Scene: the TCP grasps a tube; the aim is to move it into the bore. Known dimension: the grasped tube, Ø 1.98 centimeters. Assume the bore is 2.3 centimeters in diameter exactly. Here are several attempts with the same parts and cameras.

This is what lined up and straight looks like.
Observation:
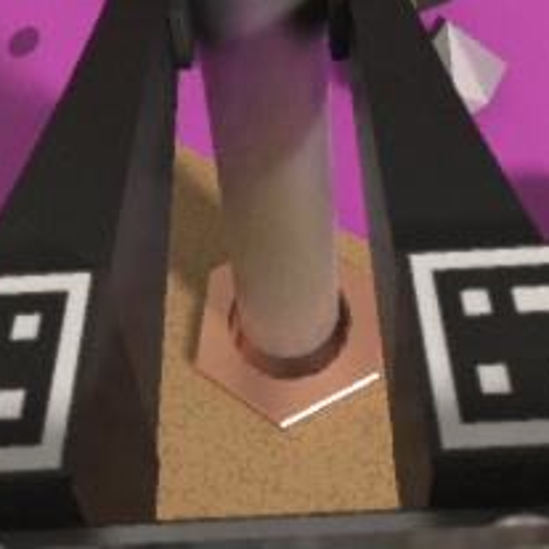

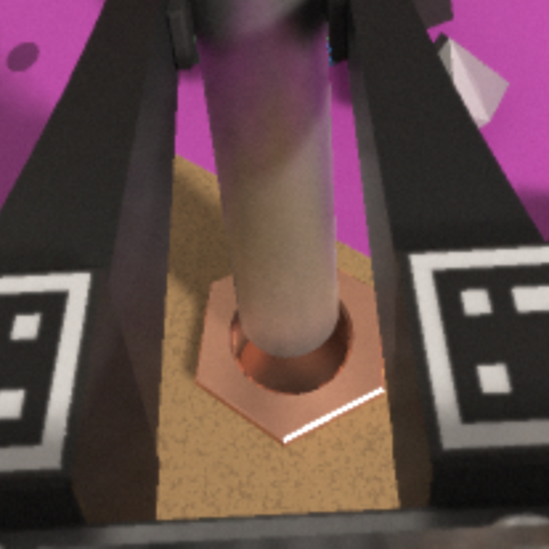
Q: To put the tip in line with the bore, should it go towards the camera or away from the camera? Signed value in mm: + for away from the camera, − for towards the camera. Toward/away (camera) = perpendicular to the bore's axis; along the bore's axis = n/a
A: -3
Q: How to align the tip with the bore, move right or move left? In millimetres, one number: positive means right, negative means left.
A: 0
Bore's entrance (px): [291, 332]
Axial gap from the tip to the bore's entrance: 4 mm

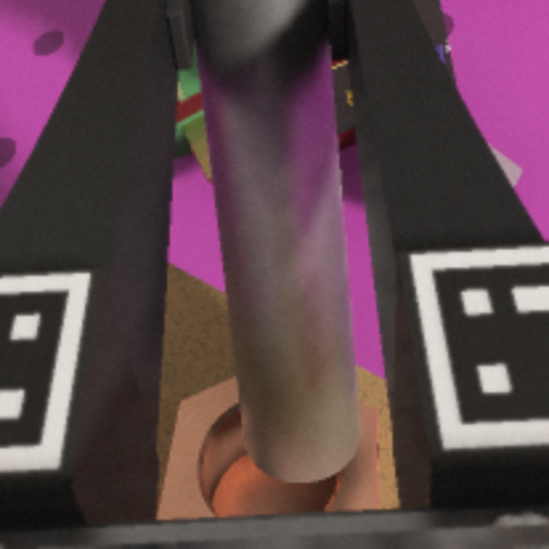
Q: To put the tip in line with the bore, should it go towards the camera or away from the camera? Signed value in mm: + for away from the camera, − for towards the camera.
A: -2
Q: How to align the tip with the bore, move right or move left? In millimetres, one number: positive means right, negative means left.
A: -6
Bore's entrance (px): [270, 460]
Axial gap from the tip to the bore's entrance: 4 mm

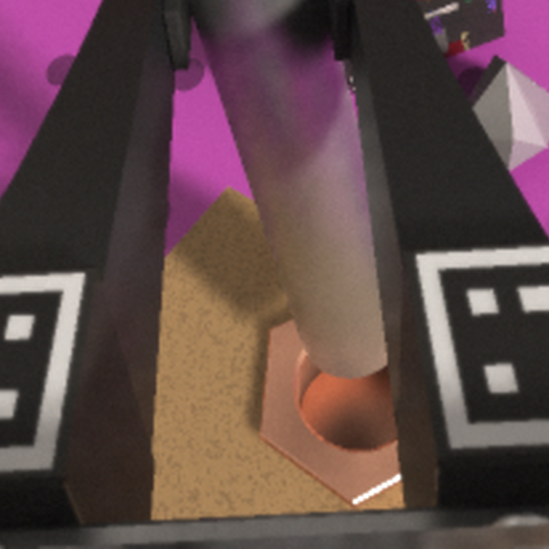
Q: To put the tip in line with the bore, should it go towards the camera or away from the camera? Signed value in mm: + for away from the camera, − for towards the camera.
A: -5
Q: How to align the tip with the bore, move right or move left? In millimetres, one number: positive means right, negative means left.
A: 1
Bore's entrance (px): [355, 384]
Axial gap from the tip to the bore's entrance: 10 mm

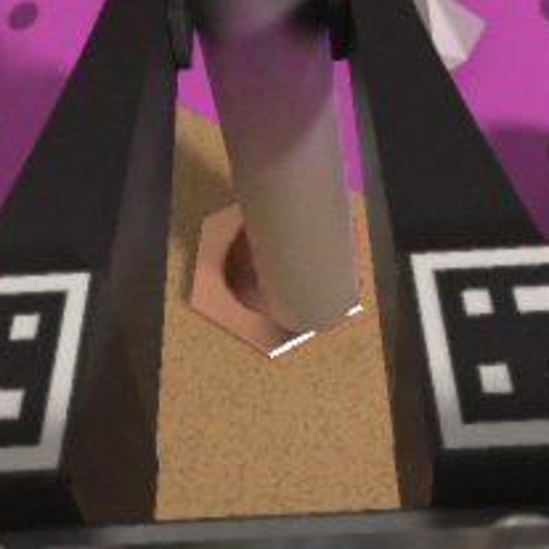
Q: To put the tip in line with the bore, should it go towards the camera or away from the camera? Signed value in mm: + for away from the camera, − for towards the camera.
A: 9
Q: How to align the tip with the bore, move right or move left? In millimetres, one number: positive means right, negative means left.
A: -6
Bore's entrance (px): [277, 260]
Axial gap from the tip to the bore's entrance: 5 mm

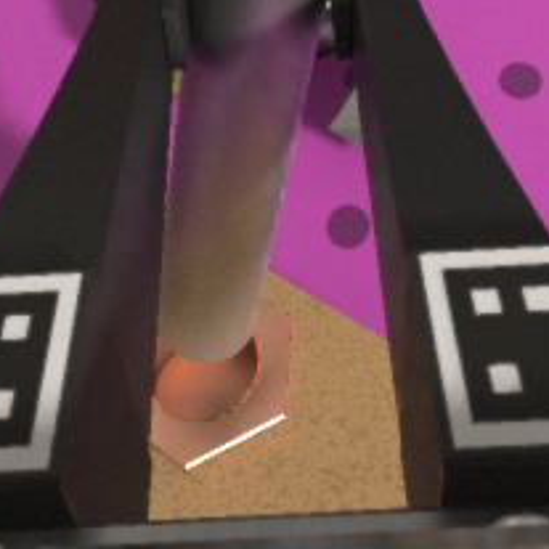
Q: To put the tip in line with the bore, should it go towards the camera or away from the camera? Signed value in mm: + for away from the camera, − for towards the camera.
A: -1
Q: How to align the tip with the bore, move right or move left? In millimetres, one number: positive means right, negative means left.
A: -2
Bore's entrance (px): [201, 358]
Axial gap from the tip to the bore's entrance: 13 mm

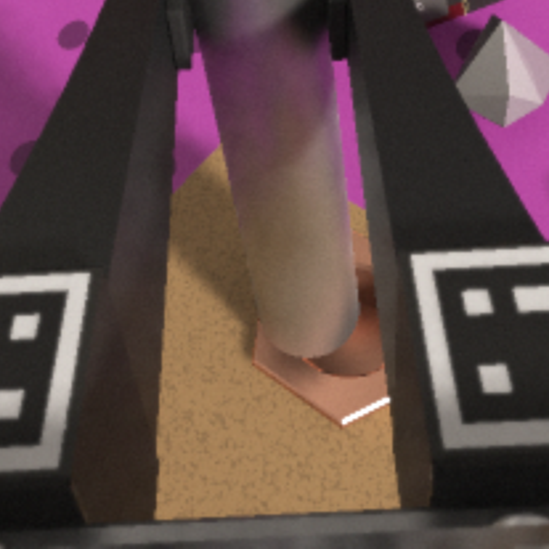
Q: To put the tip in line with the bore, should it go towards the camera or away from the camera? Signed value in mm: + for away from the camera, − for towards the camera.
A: 0
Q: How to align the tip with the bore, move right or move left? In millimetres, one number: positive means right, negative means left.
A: 7
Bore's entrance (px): [346, 316]
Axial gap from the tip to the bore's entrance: 4 mm

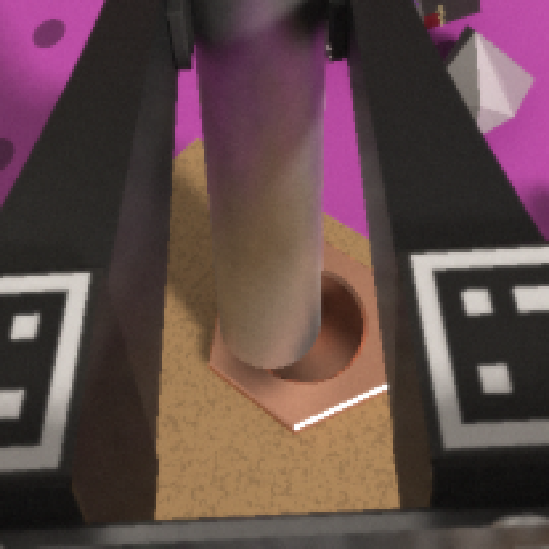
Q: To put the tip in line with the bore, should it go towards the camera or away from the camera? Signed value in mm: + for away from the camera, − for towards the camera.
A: 1
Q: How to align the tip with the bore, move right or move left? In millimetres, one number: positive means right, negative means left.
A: 7
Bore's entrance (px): [305, 321]
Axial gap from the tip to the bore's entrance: 3 mm
